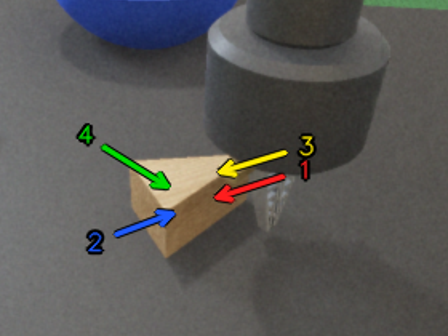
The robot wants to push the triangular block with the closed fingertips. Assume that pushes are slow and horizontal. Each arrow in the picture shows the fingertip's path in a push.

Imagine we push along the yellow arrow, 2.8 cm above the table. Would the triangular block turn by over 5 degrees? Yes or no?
No
